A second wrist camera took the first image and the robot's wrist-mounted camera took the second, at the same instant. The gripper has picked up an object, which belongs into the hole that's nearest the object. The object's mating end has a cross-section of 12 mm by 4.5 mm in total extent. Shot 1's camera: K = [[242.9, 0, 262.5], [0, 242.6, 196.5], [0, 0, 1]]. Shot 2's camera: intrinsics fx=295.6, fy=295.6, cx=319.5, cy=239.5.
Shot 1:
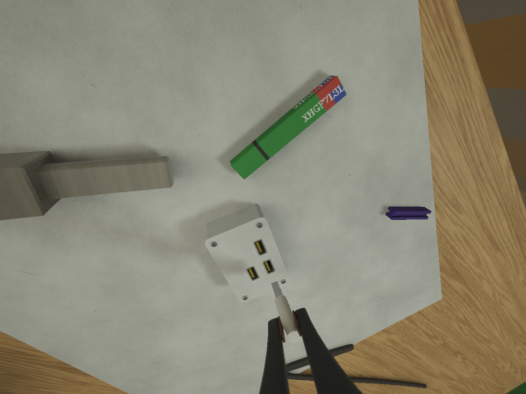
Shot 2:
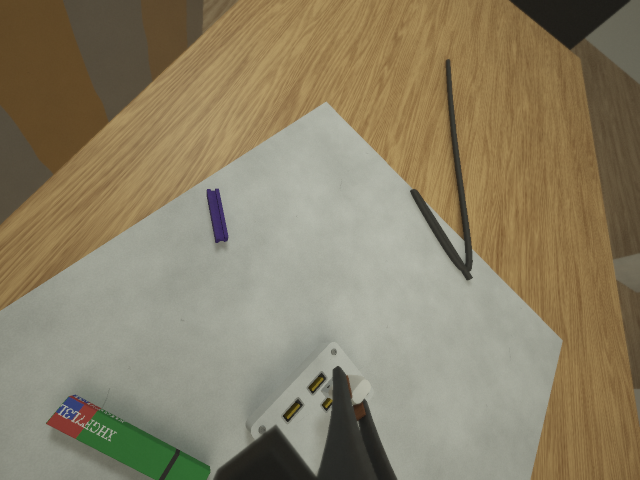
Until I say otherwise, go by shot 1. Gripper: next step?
It's lined up and straight, so push it straight in.
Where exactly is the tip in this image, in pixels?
(276, 287)
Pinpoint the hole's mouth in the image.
(268, 266)
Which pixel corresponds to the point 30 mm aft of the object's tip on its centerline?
(291, 328)
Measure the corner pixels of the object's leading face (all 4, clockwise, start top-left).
(270, 283), (277, 280), (282, 291), (275, 294)
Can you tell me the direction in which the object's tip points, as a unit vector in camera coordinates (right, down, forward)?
[-0.23, -0.46, 0.86]
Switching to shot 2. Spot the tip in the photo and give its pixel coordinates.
(330, 385)
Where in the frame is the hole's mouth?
(317, 383)
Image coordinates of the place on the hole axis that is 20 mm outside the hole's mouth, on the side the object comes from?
(330, 385)
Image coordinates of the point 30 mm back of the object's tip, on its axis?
(356, 390)
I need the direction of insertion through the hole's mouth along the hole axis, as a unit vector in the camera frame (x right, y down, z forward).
[-0.37, 0.35, 0.86]
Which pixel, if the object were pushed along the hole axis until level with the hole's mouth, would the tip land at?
(317, 382)
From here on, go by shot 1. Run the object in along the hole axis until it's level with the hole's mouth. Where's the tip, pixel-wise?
(269, 266)
